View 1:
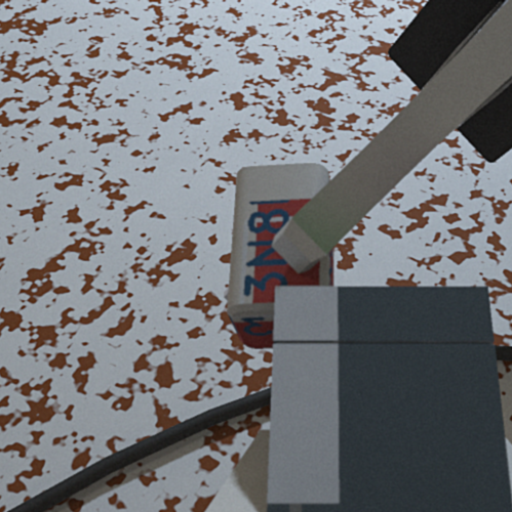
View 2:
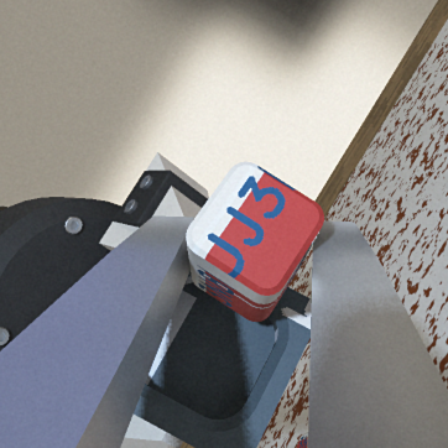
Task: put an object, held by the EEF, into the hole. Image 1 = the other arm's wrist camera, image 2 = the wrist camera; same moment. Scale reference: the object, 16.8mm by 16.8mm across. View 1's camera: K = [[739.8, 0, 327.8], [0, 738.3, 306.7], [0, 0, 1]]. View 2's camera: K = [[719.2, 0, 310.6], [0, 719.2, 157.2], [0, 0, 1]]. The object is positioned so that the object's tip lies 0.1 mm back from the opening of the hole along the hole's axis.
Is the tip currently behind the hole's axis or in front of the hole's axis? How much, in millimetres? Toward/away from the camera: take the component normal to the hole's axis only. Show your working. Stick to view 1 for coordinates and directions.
Tip at [282, 329], hole at [375, 331]
Gap along the axis ≈ 0.1 mm
Pushed straight in, it lands at [282, 330]
Its miss has a component of 0.9 px toward the viewer
Scale that way ≈ 2.53 px/mm
Offset = 0.9 / 2.53 = 0.4 mm
Answer: in front, 0.4 mm
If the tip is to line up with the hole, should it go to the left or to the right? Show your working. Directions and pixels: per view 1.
Tip at [282, 329], hole at [375, 331]
Gap along the axis ≈ 0.1 mm
Pushed straight in, it lands at [282, 330]
Its miss has a component of 93.5 px to the left
Scale that way ≈ 5.9 px/mm
Offset = 93.5 / 5.9 = 15.8 mm
Answer: right
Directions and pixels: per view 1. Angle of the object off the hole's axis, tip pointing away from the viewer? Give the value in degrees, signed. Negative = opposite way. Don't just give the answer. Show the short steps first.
Tip at [282, 329]
20 mm back along its center line: [285, 230]
If it were straight, that would be at [285, 230]
The difference has a component of 0.0 px toward the viewer
At about 3.04 px/mm, that's 0.0 / 3.04 = 0.0 mm
Its rear end leans asin(0.0 / 20) = 0° that way
Answer: 0
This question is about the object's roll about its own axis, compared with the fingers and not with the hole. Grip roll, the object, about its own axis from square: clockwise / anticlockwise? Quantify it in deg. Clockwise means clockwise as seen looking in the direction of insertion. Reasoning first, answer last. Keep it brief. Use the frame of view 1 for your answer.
Across its tip, its midline runs from [238, 331] to [326, 328]
Square in the fingers, that would run from [240, 321] to [322, 337]
So it's rolled about 30° clockwise
Answer: clockwise, 30 degrees
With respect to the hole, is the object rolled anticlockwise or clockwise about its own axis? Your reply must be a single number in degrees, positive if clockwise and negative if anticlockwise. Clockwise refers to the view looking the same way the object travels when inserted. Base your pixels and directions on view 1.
5
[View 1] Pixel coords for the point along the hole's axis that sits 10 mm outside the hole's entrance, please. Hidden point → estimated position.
[374, 280]
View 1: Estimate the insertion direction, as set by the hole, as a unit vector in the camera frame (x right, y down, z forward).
[0.00, 0.89, -0.46]
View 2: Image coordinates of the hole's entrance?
[207, 344]
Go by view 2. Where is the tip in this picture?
[247, 266]
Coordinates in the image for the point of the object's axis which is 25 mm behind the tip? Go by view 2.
[255, 232]
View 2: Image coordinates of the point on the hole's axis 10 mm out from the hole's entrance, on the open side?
[207, 337]
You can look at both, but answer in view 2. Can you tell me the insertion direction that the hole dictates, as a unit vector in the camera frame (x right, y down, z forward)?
[-0.13, 0.35, 0.93]
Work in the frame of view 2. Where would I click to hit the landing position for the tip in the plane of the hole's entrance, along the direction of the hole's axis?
[247, 266]
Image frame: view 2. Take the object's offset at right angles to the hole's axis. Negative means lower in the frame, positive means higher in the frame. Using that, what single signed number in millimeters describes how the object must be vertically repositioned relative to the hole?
-14.3 mm
